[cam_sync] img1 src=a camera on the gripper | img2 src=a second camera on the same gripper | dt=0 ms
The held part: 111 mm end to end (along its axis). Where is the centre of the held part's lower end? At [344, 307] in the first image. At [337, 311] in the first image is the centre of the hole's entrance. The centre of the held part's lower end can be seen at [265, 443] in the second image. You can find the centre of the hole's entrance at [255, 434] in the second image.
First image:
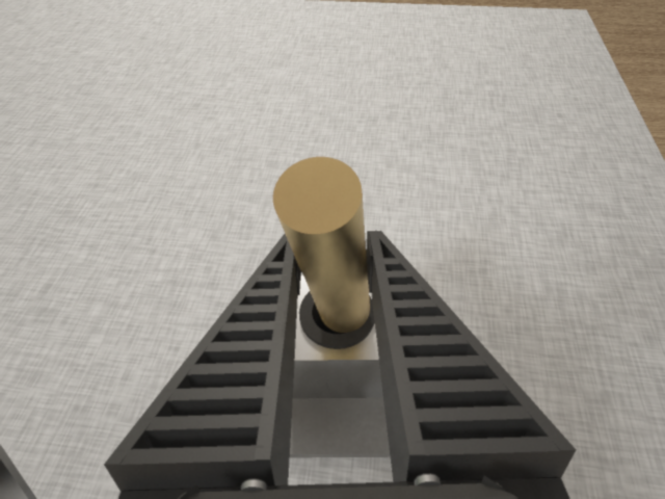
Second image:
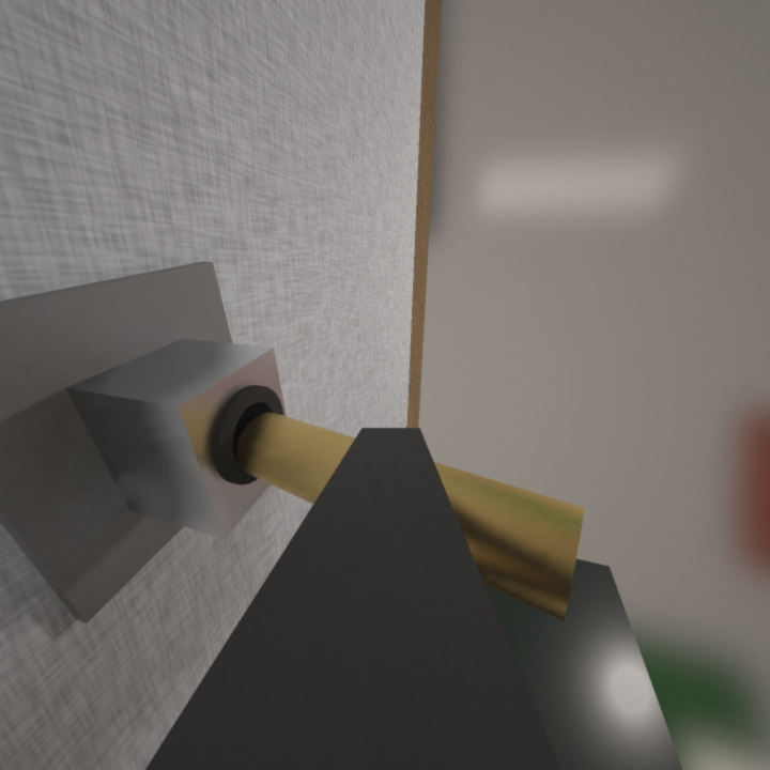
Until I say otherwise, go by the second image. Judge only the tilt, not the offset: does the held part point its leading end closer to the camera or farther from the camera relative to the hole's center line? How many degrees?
Farther, 14 deg
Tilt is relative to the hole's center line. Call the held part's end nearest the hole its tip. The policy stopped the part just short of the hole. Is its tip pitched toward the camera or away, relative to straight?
Its tip is pitched away from the camera.
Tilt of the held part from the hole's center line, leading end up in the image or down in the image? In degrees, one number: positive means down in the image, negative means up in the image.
-7
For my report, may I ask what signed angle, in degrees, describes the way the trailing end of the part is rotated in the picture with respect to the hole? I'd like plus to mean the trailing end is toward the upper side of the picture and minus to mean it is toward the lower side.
-7°
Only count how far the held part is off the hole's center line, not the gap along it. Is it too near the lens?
No
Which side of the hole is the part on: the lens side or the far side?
the far side
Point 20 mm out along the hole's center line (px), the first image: [336, 289]
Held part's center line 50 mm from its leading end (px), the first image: [335, 271]
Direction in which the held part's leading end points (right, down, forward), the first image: [0.10, 0.41, 0.91]
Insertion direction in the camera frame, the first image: [0.02, 0.64, 0.77]
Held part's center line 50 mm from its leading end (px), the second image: [365, 482]
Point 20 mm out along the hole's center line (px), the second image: [299, 442]
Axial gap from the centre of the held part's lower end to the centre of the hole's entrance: 3.6 mm
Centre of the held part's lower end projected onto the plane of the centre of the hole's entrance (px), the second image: [257, 442]
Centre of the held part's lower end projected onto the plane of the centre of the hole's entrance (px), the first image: [344, 311]
